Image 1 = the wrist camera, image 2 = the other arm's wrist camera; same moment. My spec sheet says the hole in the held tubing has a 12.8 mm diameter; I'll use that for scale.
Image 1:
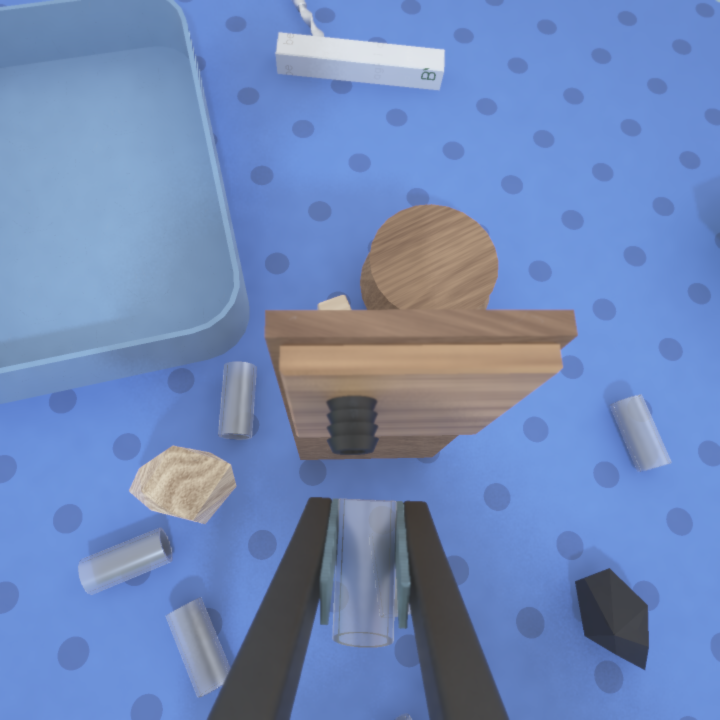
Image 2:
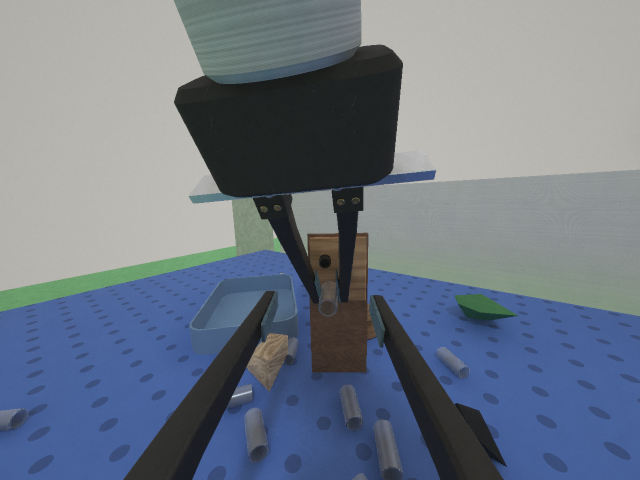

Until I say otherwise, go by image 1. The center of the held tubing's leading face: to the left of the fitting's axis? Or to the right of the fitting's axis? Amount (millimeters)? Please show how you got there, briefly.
Leading end at [367, 499], fitting at [353, 451]
Gap along the axis ≈ 9.3 mm
Pushed straight on, it lands at [366, 464]
Its miss has a component of 13.1 px to the right
Scale that way ≈ 3.93 px/mm
Offset = 13.1 / 3.93 = 3.3 mm
Final answer: right, 3.3 mm

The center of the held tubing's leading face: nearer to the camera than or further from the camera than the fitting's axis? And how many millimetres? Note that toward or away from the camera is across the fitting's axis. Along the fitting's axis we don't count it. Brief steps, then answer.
Image 1: leading end at [367, 499], fitting at [353, 451]
Image 2: leading end at [330, 288], fitting at [324, 263]
Let g be the gap along the axis, d the offset away from image 1's camera, and s the offset to the right in image 1
s ≈ 3.3 mm
In image 1 it looks 12.8 mm out along the axis: 0.99 g + 0.16 d = 12.8
In image 2 it looks 23.5 mm out along the axis: 0.28 g + 0.95 d - 0.14 s = 23.5
Solving: g = 9.3 mm, d = 22.5 mm
Final answer: further, 22.5 mm

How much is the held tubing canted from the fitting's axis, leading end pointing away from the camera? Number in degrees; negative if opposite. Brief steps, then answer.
Leading end at [367, 499]
30 mm back along its center line: [363, 619]
If it were straight, that would be at [371, 621]
The difference has a component of 1.3 px further from the camera
At about 0.51 px/mm, that's 1.3 / 0.51 = 2.5 mm
Its rear end leans asin(2.5 / 30) = 5° that way, so its leading end points nearer to the camera
Final answer: -5

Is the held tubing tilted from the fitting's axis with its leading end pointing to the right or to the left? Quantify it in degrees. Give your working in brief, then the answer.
Leading end at [367, 499]
30 mm back along its center line: [363, 619]
If it were straight, that would be at [371, 621]
The difference has a component of 7.8 px to the left
At about 3.93 px/mm, that's 7.8 / 3.93 = 2.0 mm
Its rear end leans asin(2.0 / 30) = 4° that way, so its leading end points to the right
Final answer: right, 4 degrees
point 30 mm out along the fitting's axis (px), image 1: [356, 588]
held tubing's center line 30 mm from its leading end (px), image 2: [328, 305]
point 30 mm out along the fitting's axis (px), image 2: [324, 273]
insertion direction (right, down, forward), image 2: [0.04, -0.18, 0.98]
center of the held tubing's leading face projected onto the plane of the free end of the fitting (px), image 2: [330, 284]
